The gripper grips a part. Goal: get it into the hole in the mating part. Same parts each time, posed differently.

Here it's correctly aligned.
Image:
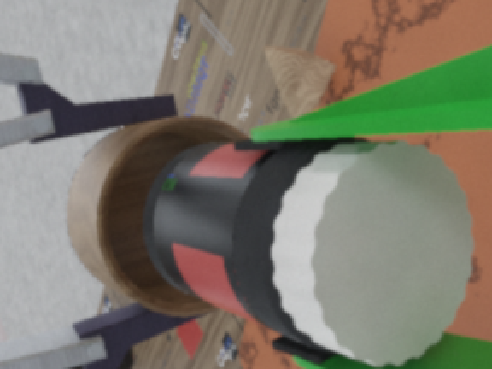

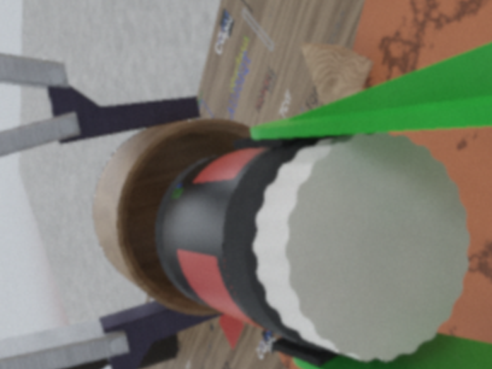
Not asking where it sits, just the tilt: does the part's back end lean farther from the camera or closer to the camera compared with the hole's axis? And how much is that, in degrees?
closer, 2.5°
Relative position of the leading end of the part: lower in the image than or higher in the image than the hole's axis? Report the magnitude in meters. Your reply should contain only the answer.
lower, 0.003 m
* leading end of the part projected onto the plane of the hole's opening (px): [213, 225]

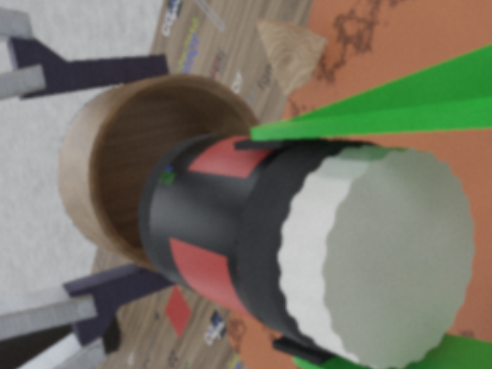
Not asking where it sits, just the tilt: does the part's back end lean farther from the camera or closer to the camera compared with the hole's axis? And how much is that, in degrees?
farther, 1.8°
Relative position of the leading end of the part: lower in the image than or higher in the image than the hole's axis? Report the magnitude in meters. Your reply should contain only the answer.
lower, 0.010 m
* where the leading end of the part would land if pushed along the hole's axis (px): [188, 207]

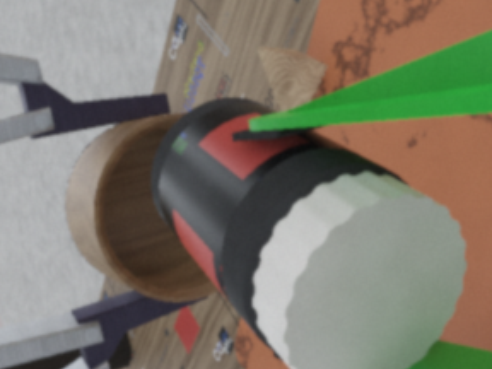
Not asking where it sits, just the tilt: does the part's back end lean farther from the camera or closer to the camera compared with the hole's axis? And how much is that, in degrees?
closer, 2.1°
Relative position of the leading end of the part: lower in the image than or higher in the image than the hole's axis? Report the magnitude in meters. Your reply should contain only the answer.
higher, 0.012 m
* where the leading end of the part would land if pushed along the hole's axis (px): [187, 169]

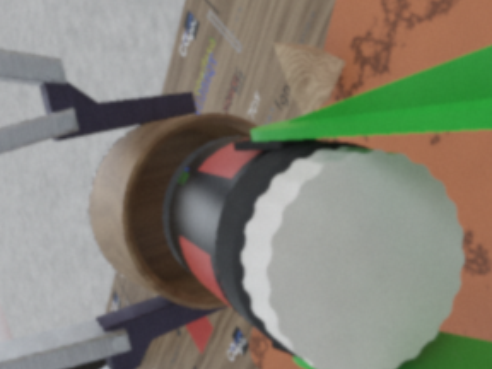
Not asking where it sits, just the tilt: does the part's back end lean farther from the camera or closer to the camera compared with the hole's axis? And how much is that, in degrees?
closer, 9.4°
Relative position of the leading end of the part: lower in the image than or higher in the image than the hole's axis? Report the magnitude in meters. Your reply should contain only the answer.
higher, 0.001 m
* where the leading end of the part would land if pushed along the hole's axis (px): [217, 208]

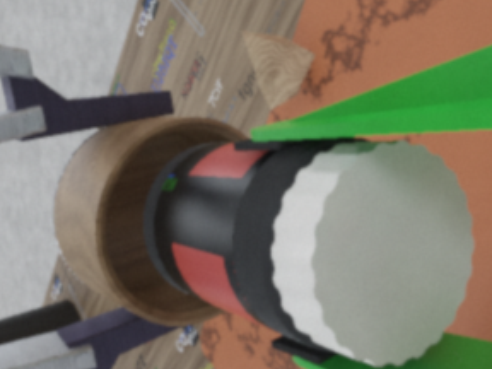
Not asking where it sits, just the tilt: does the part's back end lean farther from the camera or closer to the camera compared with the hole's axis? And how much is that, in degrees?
closer, 5.8°
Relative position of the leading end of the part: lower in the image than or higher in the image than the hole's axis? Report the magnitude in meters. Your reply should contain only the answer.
higher, 0.002 m
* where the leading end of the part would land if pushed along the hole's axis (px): [206, 217]

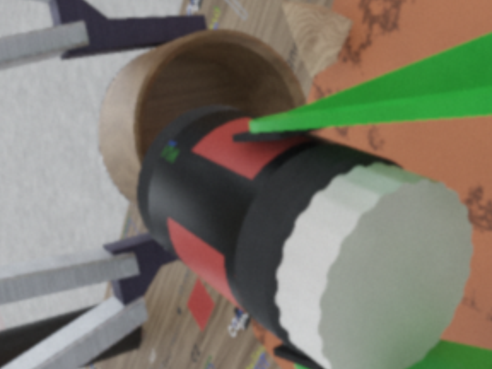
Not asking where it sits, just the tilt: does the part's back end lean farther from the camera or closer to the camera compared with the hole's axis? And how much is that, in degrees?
farther, 3.2°
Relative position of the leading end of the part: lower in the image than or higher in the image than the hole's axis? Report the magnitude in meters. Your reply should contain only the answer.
lower, 0.015 m
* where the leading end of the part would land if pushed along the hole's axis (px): [197, 179]

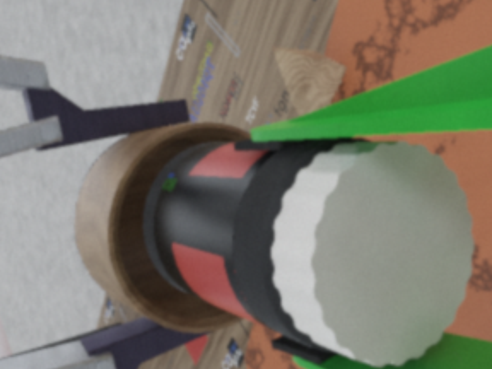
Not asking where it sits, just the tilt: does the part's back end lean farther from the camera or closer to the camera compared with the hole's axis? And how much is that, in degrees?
0.0°
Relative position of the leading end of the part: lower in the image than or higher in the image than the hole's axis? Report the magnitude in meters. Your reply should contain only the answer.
higher, 0.002 m
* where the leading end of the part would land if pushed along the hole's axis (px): [212, 218]
